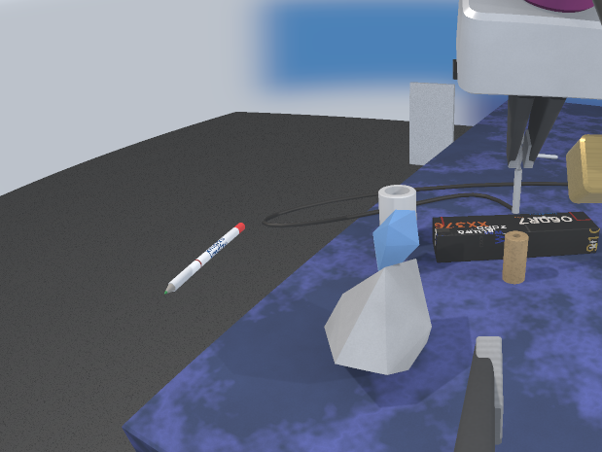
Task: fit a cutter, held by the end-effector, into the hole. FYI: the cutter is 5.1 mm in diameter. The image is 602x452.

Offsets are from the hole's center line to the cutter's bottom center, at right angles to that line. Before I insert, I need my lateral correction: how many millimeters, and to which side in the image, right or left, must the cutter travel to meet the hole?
2.1 mm, right
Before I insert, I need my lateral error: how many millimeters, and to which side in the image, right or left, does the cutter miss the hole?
2.1 mm, left
